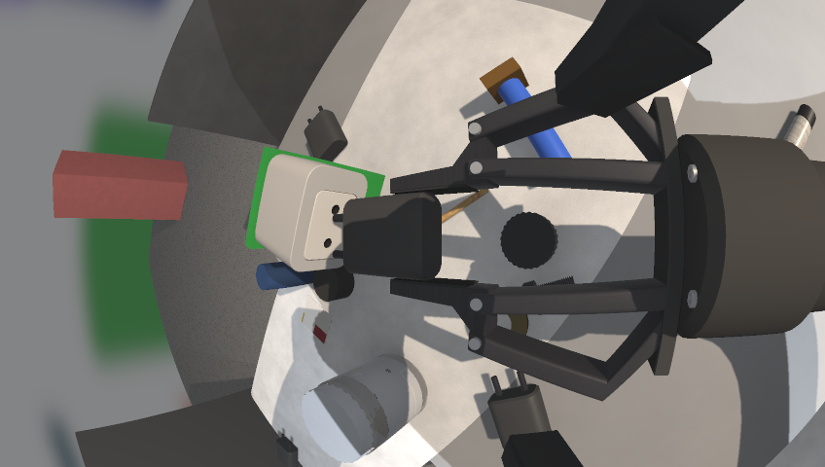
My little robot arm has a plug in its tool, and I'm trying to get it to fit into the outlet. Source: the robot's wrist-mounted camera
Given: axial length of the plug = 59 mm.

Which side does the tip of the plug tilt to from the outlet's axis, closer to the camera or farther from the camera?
farther

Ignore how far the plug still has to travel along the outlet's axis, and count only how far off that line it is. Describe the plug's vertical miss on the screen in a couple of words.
Too far down

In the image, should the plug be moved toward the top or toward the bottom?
Top

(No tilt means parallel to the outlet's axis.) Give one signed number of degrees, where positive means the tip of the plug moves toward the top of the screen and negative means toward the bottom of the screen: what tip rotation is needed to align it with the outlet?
18

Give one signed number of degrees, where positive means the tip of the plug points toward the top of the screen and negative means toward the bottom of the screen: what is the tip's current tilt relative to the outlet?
-18
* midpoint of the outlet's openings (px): (331, 226)
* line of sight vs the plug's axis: 42°
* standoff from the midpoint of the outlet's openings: 5.2 mm
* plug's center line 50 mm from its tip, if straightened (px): (409, 273)
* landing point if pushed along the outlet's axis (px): (328, 233)
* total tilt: 19°
